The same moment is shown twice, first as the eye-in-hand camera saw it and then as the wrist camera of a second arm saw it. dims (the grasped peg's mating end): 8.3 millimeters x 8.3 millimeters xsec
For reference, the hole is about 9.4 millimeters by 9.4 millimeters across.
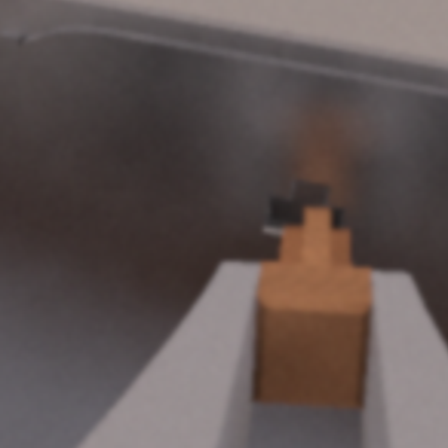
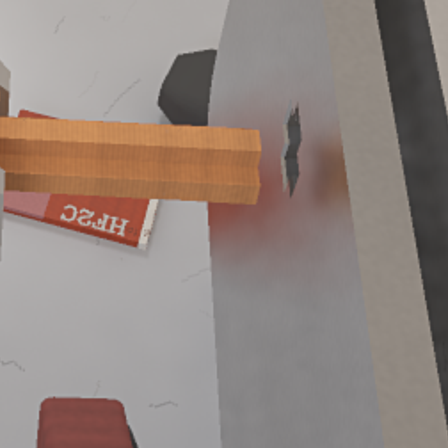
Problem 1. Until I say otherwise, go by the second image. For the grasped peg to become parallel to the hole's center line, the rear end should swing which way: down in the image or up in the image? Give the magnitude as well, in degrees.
0°
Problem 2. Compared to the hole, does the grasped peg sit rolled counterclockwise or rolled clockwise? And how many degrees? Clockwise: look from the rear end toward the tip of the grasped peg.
7° counterclockwise
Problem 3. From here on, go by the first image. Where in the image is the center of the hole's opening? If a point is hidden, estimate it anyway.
[304, 219]
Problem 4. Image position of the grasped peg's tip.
[315, 239]
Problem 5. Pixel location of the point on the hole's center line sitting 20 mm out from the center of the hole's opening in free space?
[300, 265]
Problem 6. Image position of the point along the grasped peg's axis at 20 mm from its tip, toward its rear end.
[313, 289]
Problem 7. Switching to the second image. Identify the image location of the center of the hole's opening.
[290, 148]
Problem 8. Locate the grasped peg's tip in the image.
[254, 166]
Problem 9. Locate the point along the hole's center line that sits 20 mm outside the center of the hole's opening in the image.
[105, 137]
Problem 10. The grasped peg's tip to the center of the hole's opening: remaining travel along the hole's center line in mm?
3.8 mm
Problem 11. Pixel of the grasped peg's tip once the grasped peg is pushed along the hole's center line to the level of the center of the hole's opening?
[289, 168]
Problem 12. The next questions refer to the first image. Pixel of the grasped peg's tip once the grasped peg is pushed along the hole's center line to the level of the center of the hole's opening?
[316, 231]
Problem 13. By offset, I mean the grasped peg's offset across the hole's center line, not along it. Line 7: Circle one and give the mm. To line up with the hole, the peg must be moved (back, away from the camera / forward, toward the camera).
Forward, toward the camera, 1.5 mm
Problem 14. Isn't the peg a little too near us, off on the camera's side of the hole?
No
